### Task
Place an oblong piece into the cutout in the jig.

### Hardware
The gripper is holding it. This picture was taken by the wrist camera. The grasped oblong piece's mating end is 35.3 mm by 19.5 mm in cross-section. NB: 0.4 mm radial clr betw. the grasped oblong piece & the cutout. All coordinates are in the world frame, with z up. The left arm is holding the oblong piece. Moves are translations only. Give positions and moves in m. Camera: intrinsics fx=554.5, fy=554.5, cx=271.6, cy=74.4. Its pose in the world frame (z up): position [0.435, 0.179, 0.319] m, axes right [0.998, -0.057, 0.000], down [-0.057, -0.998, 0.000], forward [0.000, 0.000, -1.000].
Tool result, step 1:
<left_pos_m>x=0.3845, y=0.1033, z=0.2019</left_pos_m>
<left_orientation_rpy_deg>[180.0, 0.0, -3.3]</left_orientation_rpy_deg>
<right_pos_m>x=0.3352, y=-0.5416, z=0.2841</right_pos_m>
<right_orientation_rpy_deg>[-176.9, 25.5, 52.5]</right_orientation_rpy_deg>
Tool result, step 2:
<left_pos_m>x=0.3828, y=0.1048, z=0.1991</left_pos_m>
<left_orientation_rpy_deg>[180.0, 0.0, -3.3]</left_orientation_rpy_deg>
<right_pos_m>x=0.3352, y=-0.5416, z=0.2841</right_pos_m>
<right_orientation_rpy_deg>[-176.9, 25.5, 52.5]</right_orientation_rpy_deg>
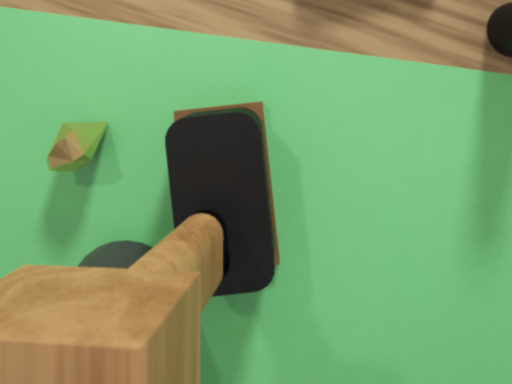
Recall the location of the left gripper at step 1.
x=0.3845, y=0.1033, z=0.2019
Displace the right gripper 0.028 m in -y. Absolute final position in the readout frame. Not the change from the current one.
x=0.3352, y=-0.5696, z=0.2841
